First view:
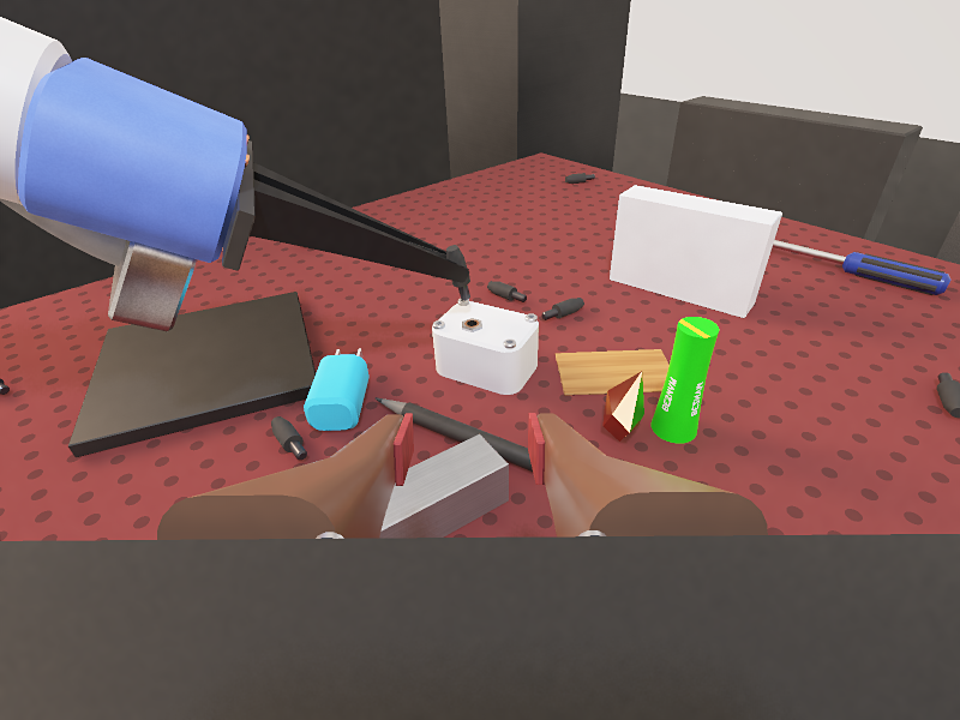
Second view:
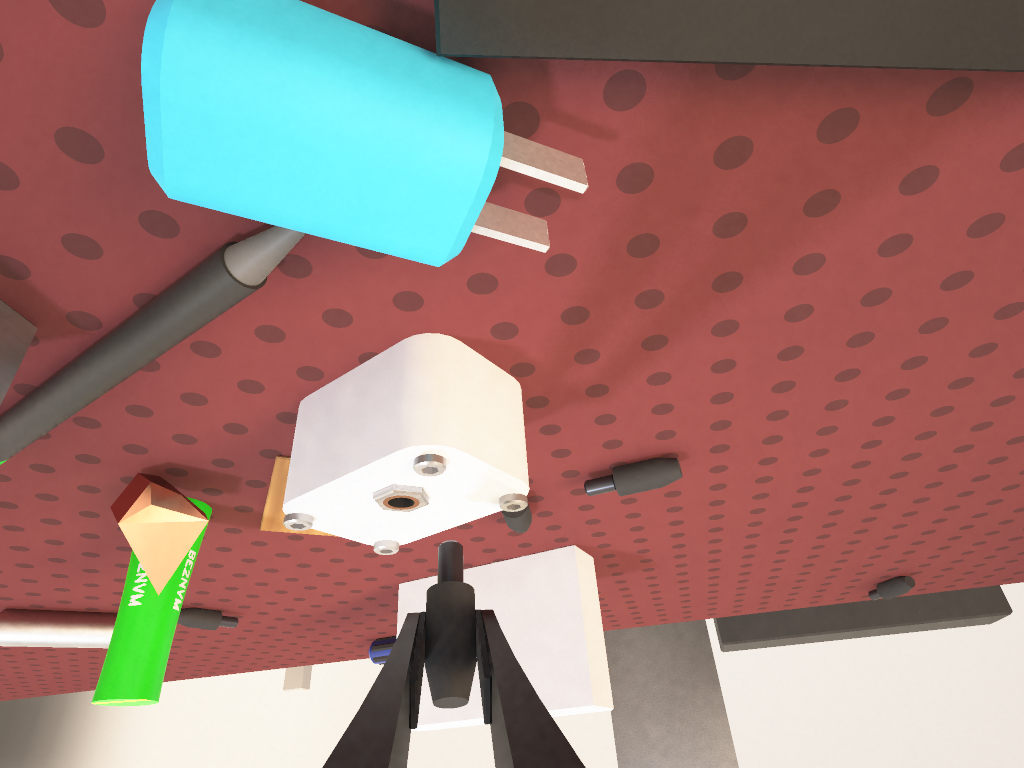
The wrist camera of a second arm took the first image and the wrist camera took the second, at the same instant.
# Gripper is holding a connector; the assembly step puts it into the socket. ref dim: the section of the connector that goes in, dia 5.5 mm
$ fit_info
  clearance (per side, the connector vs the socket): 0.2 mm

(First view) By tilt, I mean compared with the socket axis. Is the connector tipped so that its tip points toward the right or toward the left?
Its tip points toward the right.

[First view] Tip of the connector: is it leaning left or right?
Right.

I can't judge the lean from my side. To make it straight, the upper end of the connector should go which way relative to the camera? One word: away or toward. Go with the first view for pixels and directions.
away

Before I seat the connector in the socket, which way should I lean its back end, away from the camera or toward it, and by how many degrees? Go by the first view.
Away from the camera, by 3 degrees.

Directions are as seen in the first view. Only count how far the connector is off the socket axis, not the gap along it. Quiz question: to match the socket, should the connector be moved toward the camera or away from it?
Toward it

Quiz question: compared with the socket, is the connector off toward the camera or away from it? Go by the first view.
Away from it

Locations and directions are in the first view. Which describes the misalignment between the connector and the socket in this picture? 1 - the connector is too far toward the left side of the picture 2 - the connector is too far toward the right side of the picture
1

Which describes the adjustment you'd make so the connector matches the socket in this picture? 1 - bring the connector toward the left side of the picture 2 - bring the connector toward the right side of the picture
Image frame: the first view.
2

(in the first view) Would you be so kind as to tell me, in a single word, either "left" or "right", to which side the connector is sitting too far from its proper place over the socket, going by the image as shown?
left
